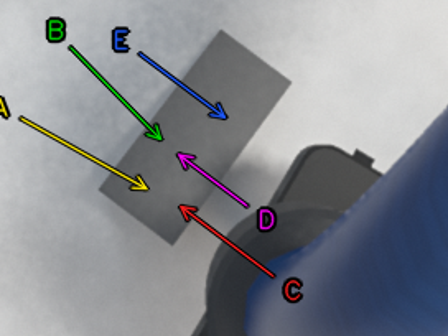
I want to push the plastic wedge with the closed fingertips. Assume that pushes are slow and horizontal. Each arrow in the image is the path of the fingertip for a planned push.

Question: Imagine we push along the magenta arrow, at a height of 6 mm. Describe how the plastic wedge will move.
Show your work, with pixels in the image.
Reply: The push goes from (247, 205) to (179, 155).
In the image, it goes mostly left.
The center of mass is at (180, 157).
The push's line passes through the center of mass.
Pushing left, through the center of mass, slides it with almost no turn.
Answer: It slides along with almost no turn.
